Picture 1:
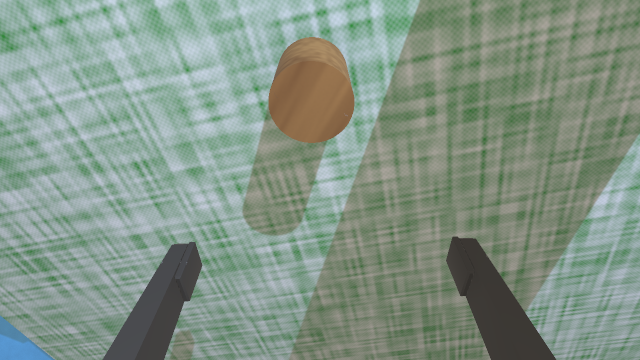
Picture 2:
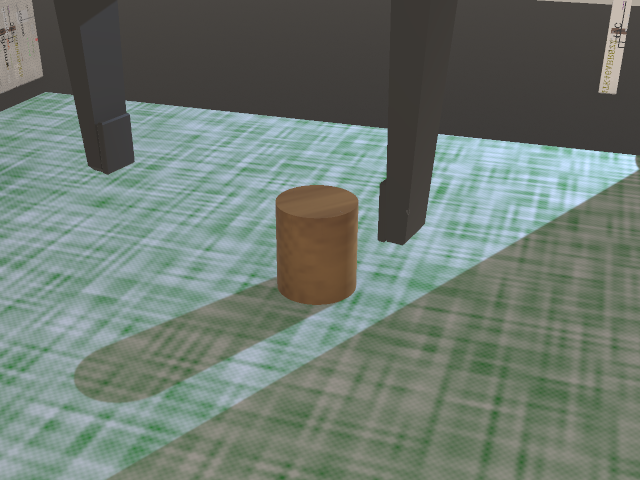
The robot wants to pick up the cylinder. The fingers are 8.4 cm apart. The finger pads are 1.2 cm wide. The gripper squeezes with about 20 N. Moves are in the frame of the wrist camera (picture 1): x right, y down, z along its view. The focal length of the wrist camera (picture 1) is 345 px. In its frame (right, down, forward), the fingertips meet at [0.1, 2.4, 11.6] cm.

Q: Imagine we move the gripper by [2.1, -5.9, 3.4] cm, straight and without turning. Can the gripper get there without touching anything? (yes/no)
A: no

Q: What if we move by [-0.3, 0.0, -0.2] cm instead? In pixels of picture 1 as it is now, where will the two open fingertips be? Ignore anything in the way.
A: [187, 254] and [441, 249]

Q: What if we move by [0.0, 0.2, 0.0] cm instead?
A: [199, 258] and [448, 253]

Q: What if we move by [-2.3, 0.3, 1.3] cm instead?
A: [150, 253] and [373, 248]

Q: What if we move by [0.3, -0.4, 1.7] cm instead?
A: [223, 233] and [441, 228]

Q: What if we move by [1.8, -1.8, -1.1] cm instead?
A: [244, 200] and [520, 194]
